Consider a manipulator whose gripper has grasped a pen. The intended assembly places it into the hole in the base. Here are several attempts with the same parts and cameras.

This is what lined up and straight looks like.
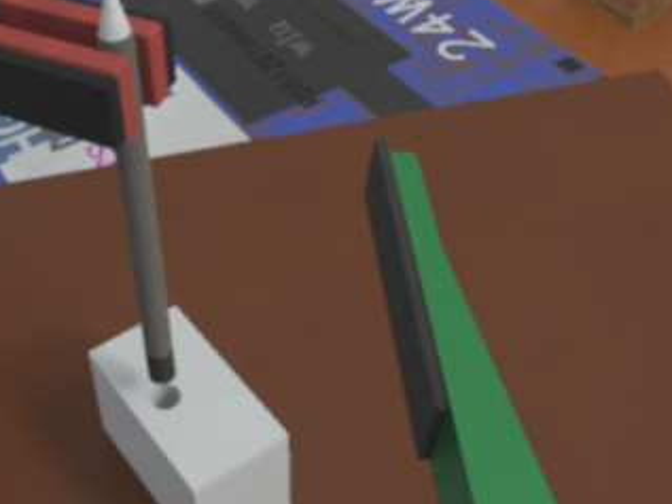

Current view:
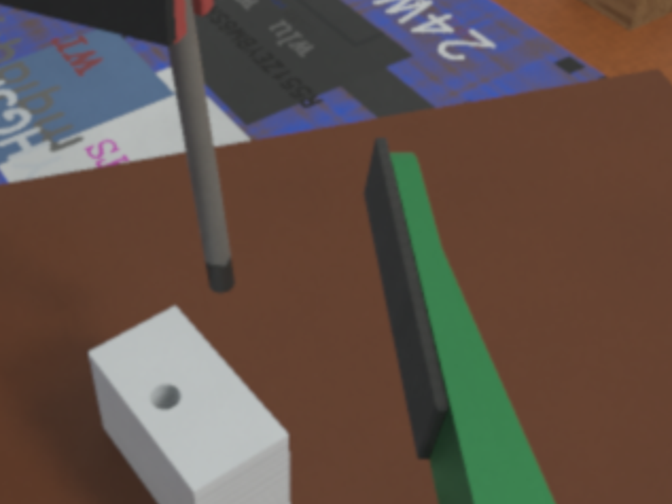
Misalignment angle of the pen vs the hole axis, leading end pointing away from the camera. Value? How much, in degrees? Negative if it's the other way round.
-3
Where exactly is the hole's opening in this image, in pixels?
(165, 396)
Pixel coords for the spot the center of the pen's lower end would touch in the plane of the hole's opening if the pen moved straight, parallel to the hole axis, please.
(223, 304)
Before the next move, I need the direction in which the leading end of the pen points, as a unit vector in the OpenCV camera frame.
[0.16, 0.77, 0.62]
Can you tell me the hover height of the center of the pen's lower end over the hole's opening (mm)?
8 mm

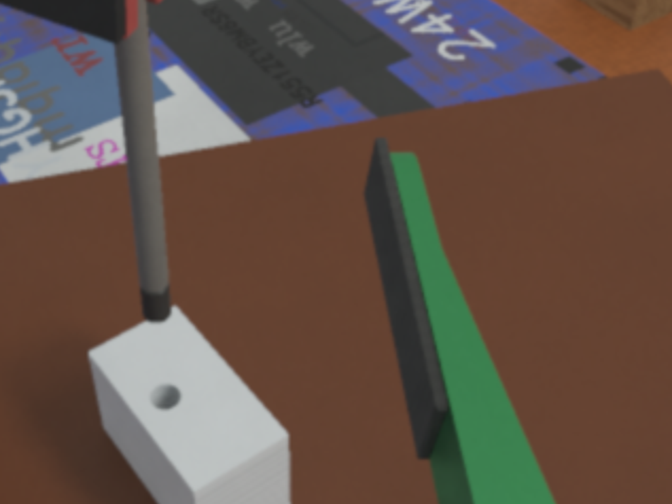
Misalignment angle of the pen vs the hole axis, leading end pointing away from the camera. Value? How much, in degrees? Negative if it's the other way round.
-3
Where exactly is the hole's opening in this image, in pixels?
(165, 396)
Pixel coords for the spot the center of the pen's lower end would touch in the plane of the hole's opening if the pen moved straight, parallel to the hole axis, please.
(166, 386)
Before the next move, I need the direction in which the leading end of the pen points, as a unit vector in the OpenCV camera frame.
[0.07, 0.78, 0.62]
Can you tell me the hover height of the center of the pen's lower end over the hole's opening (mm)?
28 mm

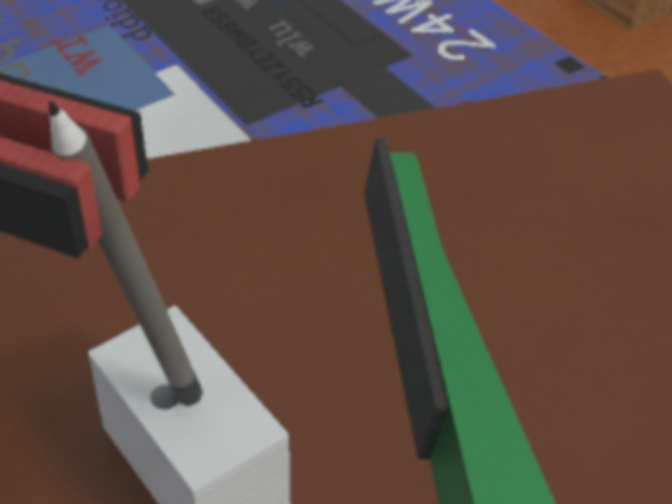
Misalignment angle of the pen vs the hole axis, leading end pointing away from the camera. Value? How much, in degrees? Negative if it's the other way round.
10
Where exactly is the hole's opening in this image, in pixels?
(165, 396)
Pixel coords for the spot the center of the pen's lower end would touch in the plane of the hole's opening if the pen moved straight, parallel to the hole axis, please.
(191, 403)
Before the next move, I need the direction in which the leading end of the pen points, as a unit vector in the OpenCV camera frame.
[0.24, 0.60, 0.77]
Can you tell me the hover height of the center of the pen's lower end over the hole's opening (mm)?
3 mm

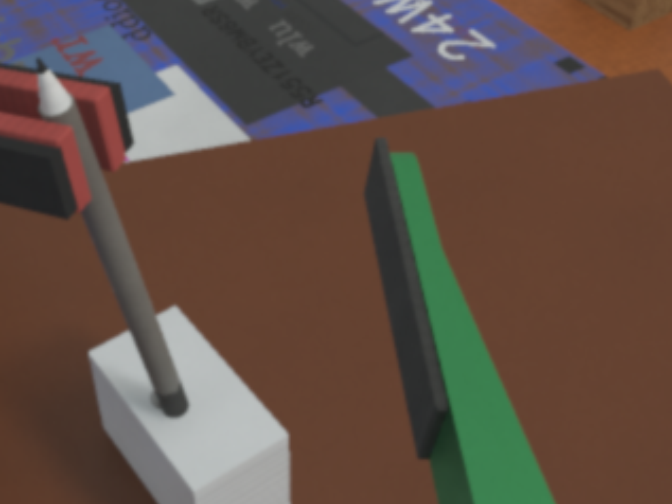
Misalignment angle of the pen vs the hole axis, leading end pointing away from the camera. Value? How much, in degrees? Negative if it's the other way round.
2
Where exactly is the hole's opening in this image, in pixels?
(165, 396)
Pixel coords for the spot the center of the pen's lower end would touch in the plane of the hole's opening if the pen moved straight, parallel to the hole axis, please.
(176, 409)
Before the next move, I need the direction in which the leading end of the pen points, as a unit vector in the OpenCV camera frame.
[0.23, 0.70, 0.67]
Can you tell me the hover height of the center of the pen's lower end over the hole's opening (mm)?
1 mm

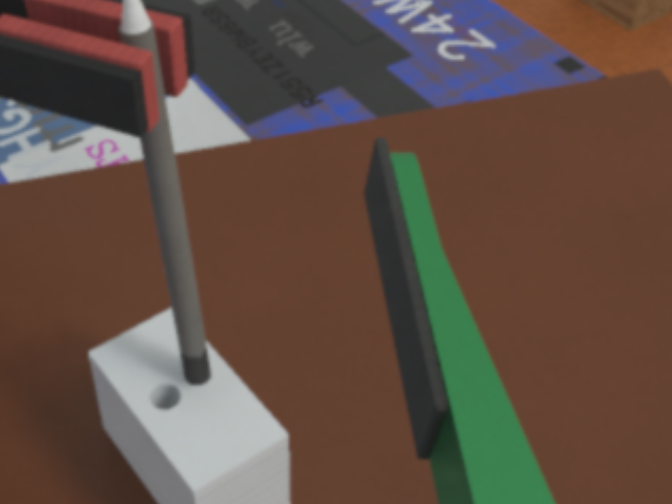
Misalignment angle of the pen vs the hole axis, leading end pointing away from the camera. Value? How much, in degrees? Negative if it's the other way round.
-5
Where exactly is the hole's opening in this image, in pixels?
(165, 396)
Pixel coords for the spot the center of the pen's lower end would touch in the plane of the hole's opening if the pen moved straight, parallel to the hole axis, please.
(198, 379)
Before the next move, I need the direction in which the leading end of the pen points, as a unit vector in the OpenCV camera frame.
[0.15, 0.80, 0.58]
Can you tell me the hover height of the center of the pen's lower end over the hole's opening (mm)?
1 mm

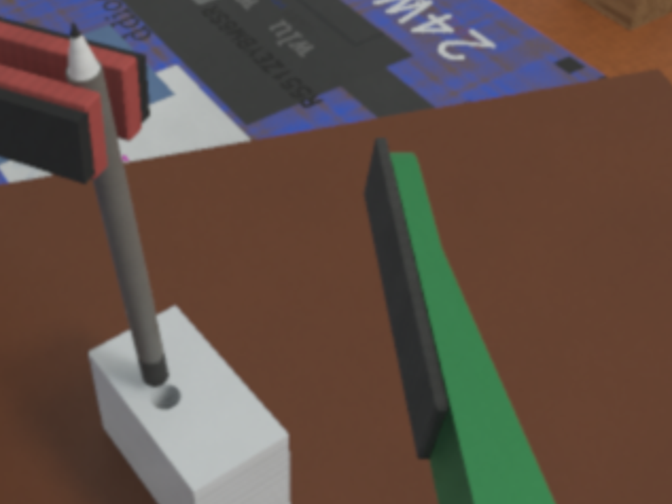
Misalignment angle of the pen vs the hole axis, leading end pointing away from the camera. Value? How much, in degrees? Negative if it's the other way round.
4
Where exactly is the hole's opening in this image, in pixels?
(165, 396)
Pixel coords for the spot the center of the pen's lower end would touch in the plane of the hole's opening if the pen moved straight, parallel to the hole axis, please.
(157, 384)
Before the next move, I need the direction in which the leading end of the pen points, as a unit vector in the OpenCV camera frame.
[0.14, 0.70, 0.70]
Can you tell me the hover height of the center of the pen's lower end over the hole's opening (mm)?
3 mm

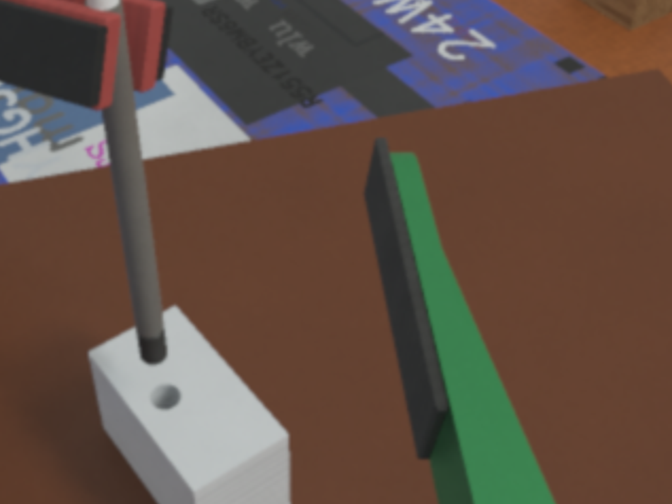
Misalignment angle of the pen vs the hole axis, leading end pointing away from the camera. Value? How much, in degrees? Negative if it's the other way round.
0
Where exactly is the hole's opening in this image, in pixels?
(165, 396)
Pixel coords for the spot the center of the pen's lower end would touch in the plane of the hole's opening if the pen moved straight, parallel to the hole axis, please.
(159, 392)
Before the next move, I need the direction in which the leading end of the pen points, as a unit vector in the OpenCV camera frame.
[0.09, 0.75, 0.65]
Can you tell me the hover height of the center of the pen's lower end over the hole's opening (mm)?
15 mm
